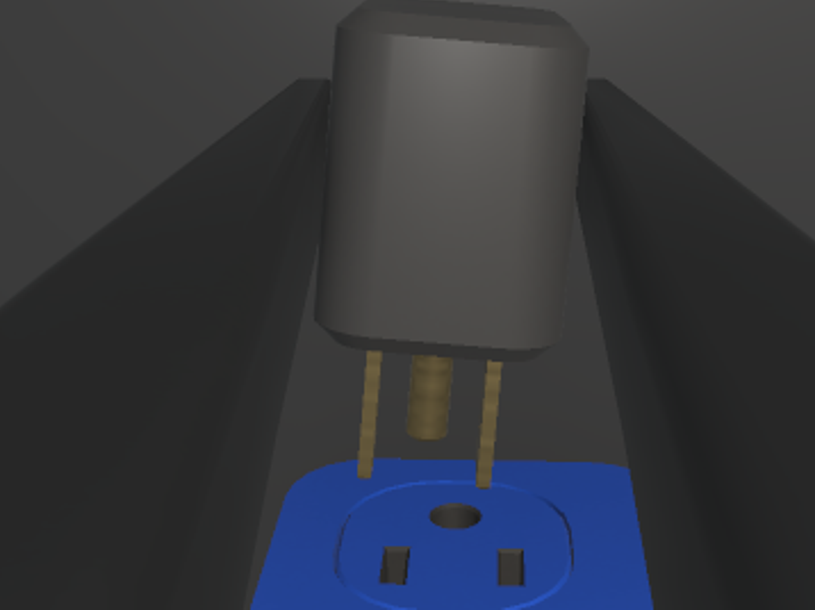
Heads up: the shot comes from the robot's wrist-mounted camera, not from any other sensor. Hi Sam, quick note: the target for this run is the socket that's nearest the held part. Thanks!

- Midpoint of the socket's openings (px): [454, 541]
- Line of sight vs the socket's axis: 61°
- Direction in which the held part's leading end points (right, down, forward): [-0.09, 0.99, 0.10]
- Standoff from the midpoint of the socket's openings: 10.3 mm
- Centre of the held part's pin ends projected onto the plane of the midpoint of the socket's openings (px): [425, 540]
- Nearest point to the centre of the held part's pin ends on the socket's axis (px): [454, 456]

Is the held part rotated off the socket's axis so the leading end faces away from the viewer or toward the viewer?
Toward

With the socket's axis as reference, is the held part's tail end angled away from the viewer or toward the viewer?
Away

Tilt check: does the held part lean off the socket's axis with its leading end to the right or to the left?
Left

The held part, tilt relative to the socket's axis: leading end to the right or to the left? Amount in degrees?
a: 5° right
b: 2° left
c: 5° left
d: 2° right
c

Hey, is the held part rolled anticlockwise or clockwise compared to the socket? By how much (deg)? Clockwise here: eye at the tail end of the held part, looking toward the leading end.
Anticlockwise, 2°

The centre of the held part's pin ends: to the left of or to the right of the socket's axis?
Left

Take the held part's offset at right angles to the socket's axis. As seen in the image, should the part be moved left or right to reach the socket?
Right
